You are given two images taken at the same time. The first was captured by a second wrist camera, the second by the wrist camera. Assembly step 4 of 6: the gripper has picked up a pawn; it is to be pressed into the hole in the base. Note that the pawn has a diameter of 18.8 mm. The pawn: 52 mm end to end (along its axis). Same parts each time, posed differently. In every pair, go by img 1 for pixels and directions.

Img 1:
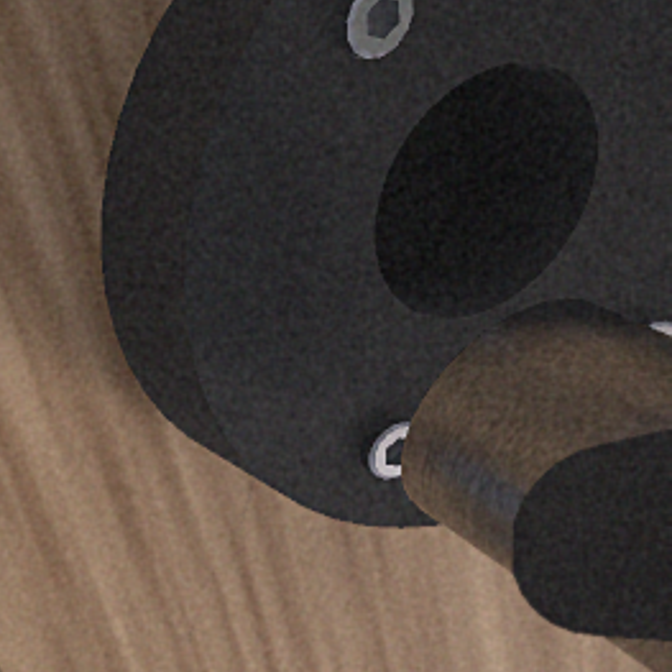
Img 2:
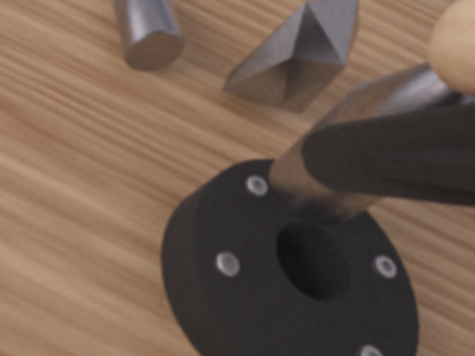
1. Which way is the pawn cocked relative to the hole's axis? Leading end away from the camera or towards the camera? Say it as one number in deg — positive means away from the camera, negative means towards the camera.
-6
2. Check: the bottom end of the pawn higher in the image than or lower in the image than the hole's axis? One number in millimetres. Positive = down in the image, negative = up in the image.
15.1

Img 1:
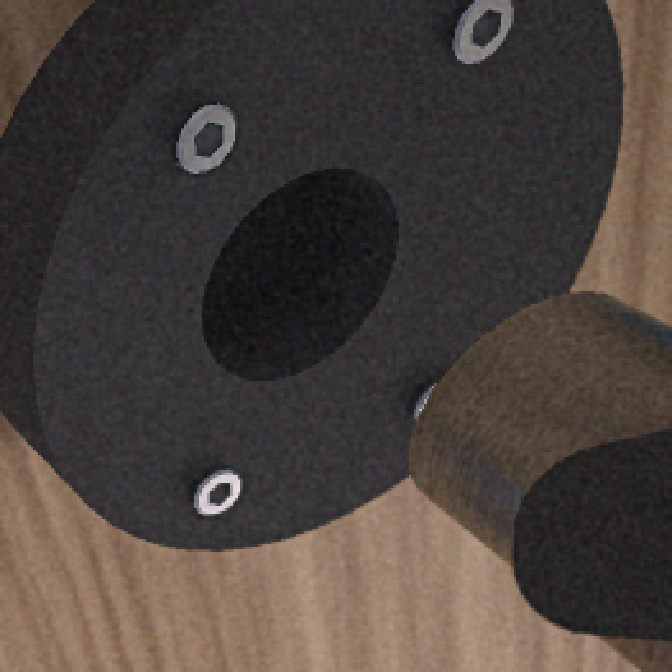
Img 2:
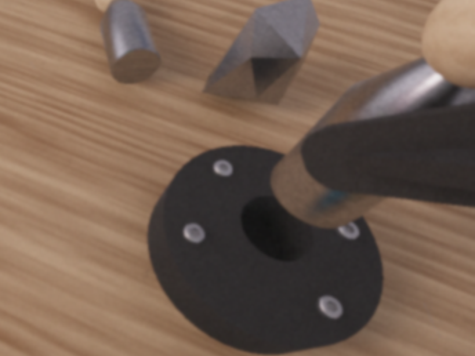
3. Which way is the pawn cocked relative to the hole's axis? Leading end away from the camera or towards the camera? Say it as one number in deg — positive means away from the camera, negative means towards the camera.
1
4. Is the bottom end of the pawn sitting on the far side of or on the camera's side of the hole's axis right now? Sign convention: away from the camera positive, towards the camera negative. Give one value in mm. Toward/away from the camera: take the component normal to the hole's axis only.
5.5
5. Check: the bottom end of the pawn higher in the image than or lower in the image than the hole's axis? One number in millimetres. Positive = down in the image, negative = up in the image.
0.3

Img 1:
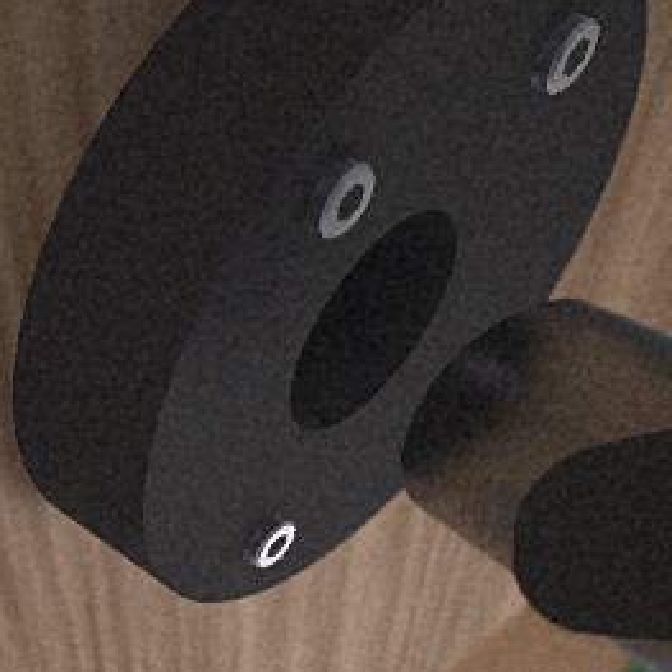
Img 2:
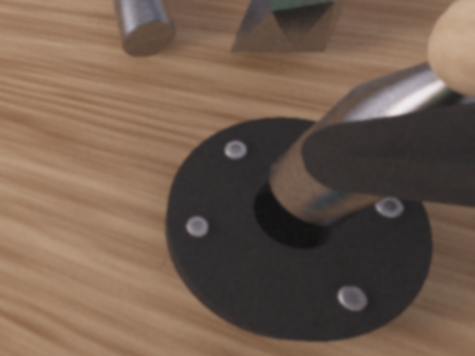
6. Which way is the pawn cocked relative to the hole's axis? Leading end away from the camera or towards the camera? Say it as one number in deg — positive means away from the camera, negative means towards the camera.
19
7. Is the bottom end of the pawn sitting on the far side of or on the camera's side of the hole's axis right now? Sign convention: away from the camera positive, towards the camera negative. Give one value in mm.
0.3
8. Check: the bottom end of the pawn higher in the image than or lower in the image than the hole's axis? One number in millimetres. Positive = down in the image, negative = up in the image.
1.7

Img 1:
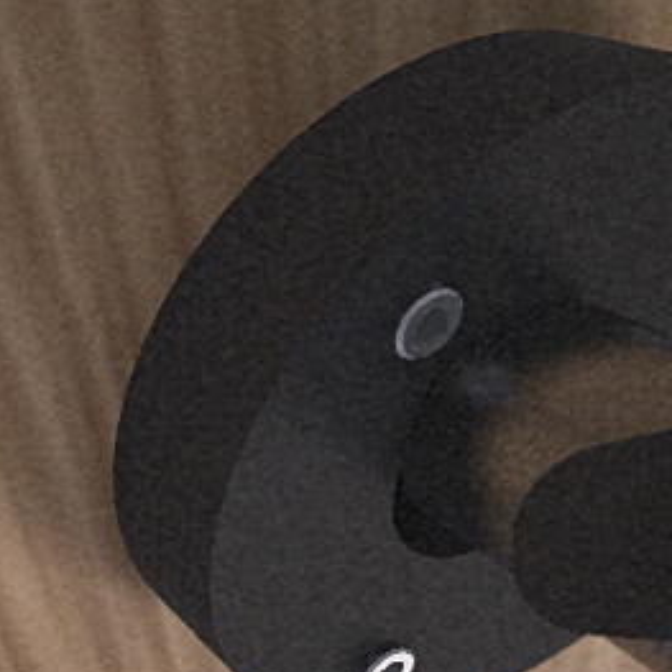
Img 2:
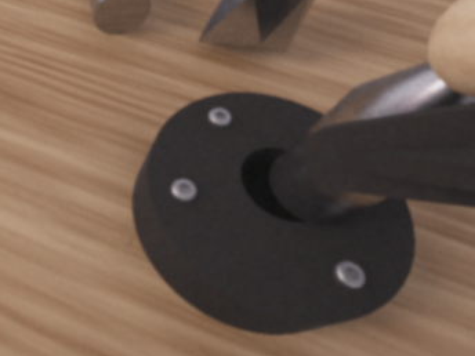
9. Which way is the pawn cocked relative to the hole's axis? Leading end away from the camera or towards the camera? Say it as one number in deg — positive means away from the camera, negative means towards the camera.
1
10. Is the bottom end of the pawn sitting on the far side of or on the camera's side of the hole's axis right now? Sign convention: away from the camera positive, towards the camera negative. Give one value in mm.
-4.4
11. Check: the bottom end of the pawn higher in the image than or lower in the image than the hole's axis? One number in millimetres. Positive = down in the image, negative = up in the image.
-3.0

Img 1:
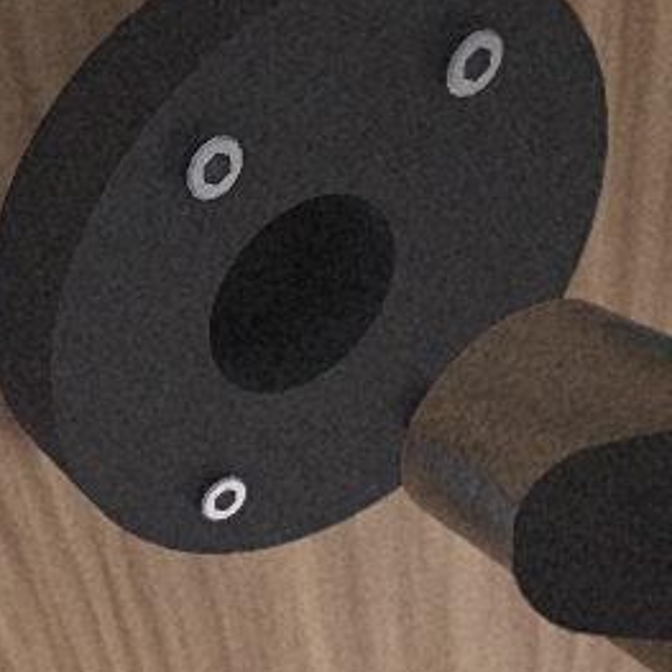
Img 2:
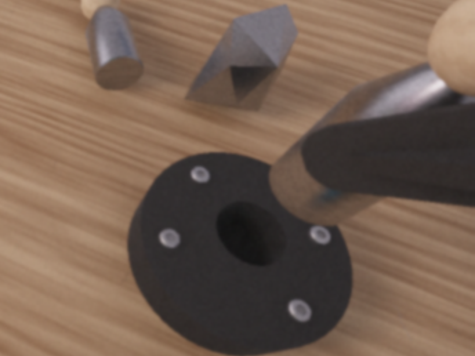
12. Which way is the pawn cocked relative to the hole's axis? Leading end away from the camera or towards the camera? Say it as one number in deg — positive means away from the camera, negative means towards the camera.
0
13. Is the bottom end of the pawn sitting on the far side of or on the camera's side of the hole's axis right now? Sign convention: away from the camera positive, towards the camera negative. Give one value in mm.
0.0
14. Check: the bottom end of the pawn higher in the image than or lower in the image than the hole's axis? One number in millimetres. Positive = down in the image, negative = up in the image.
0.0

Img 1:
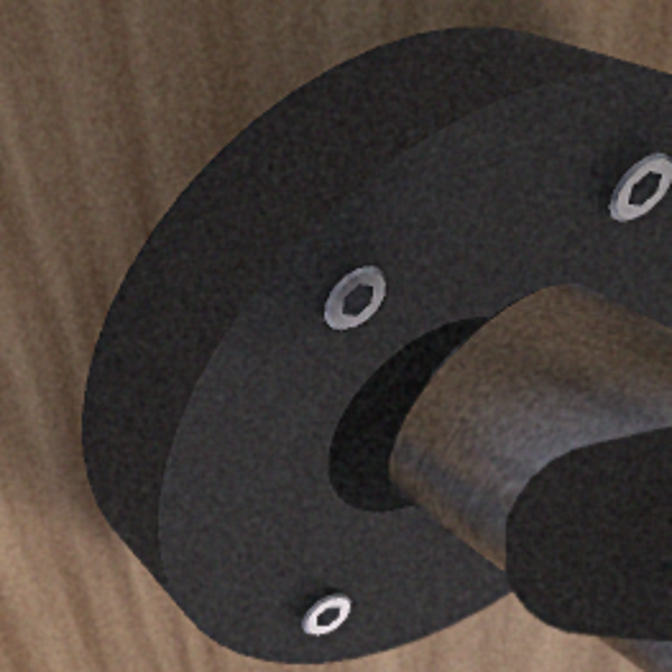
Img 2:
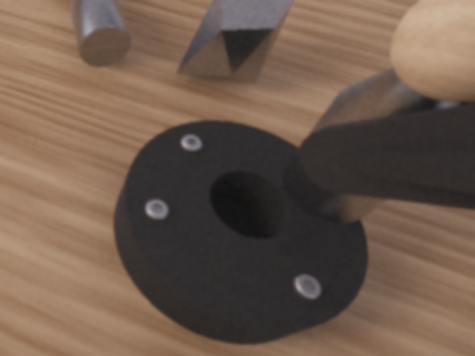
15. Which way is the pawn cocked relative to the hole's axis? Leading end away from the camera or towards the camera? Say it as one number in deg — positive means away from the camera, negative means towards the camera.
-12
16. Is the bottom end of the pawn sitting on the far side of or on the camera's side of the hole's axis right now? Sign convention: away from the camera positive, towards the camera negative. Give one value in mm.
-11.6
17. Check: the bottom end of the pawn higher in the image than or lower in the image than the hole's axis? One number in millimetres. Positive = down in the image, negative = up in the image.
-4.0
